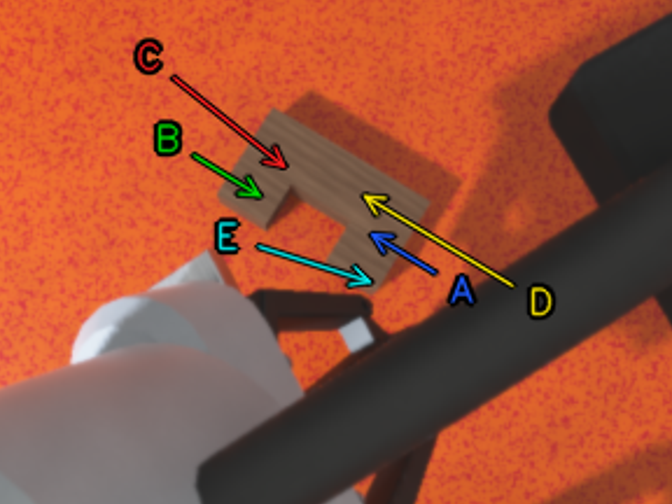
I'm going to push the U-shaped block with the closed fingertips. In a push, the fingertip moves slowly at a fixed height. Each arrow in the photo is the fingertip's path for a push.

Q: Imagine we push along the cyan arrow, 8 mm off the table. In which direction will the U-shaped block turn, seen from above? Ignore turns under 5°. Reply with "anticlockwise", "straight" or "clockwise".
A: anticlockwise
